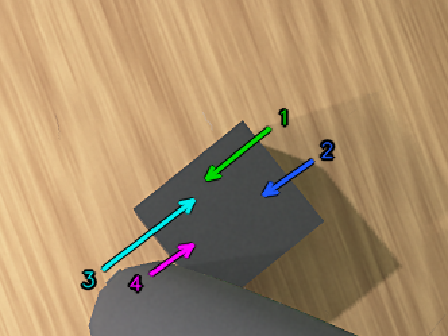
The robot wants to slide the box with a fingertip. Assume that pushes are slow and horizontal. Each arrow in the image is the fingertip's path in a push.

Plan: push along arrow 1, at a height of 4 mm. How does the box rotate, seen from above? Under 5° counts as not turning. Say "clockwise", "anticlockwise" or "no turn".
anticlockwise
